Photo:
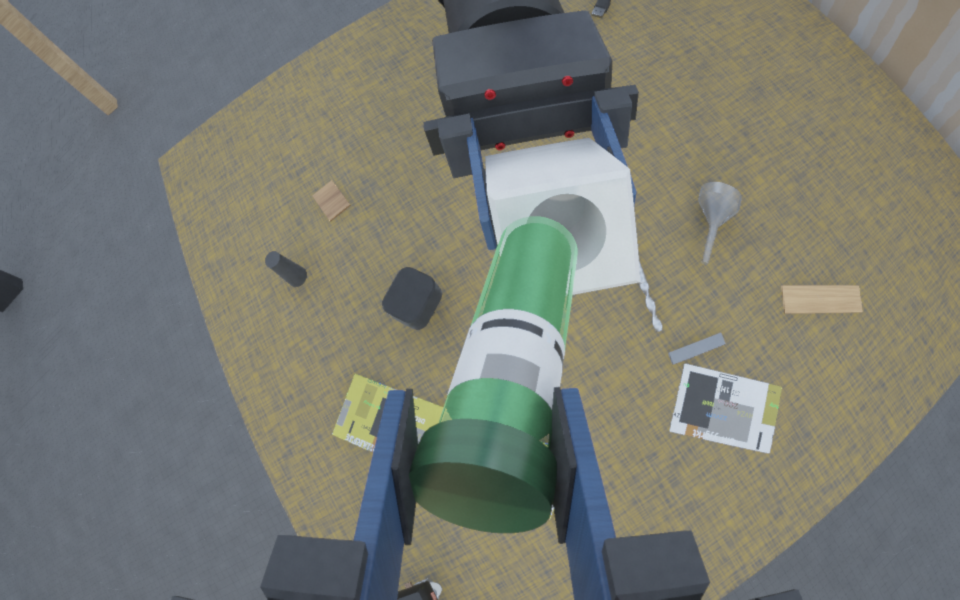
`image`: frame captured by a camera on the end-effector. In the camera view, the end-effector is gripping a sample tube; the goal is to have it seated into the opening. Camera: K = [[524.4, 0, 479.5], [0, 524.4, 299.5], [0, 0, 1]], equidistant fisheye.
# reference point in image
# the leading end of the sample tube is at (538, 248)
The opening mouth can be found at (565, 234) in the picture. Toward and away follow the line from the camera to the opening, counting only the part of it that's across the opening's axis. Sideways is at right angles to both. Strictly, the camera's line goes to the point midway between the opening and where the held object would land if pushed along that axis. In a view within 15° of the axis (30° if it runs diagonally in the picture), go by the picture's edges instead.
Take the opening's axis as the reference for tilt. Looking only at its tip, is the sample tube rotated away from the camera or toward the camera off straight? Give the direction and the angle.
Toward the camera, 9°
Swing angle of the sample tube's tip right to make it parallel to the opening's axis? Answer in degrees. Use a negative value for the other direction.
-17
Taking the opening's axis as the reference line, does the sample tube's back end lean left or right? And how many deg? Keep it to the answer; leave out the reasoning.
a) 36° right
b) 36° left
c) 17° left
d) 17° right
c
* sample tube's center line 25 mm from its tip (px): (526, 298)
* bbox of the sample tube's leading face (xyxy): [503, 218, 573, 276]
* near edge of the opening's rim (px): (551, 196)
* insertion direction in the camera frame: [0.00, -0.44, 0.90]
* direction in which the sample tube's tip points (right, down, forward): [0.22, -0.65, 0.73]
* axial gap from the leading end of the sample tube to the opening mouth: 13.5 mm
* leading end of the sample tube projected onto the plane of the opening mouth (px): (534, 234)
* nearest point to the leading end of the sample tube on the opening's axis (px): (572, 247)
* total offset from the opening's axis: 11.1 mm
